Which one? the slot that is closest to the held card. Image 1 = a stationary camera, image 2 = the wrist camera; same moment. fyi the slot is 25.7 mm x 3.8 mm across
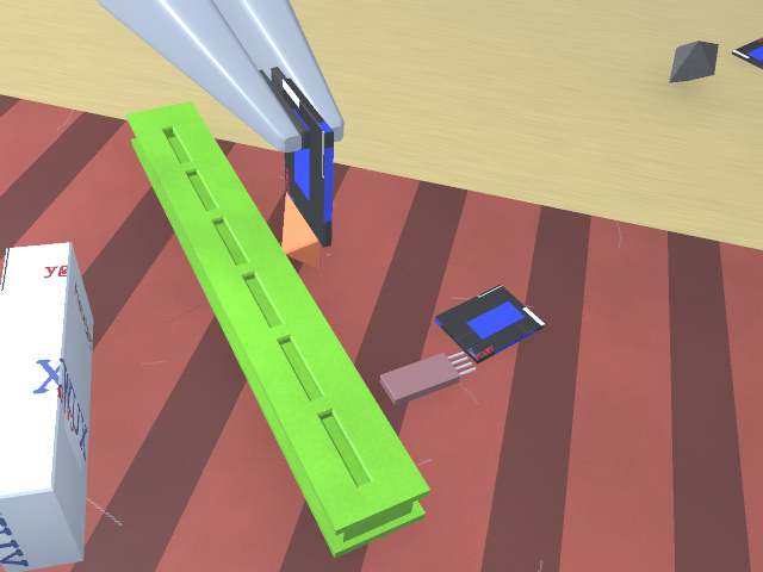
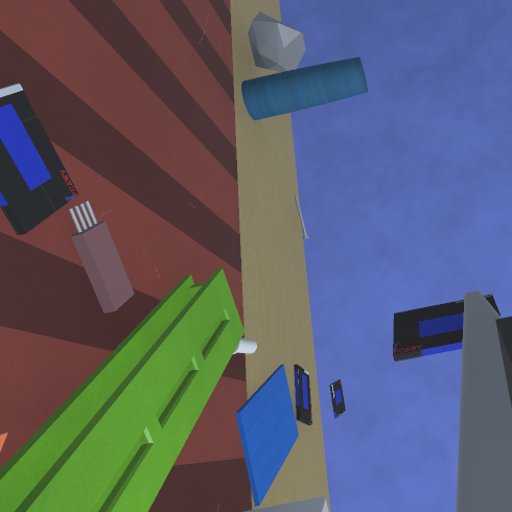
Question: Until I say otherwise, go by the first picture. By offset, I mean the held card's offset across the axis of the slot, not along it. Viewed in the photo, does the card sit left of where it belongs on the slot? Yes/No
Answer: No

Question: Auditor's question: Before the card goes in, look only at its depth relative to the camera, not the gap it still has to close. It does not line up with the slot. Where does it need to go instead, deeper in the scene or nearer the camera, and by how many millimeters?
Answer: Deeper in the scene, 5.6 mm

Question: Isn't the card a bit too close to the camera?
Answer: Yes

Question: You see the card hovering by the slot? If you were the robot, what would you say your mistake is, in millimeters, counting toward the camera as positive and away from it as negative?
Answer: +5.6 mm
